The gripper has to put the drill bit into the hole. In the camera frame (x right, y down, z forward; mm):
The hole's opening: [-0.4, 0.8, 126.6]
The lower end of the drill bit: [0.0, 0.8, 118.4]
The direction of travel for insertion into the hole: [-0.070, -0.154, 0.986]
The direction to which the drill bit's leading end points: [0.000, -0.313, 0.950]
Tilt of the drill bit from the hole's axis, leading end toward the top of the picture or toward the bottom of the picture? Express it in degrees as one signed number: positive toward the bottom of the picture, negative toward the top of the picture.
-9.4
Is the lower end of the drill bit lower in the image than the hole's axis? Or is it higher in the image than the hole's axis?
Higher
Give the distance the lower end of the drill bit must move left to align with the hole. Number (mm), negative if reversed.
-0.2
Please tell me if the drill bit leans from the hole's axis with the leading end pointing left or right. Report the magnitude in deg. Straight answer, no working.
Right, 4.0°
